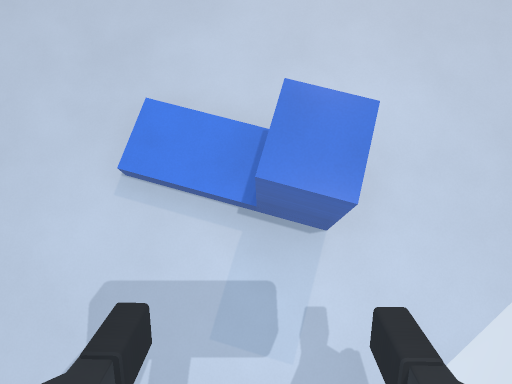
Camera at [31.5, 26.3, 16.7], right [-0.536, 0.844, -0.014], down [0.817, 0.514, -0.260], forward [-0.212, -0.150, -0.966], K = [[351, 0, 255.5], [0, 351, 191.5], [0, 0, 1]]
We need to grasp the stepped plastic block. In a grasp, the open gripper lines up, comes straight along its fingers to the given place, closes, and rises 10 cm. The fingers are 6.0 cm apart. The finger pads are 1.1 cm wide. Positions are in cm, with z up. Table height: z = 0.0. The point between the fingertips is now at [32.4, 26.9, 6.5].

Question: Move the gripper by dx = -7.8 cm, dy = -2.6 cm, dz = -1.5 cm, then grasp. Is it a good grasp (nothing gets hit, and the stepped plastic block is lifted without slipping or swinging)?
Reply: Yes.

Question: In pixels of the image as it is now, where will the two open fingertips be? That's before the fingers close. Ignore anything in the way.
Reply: [231, 94] and [392, 95]
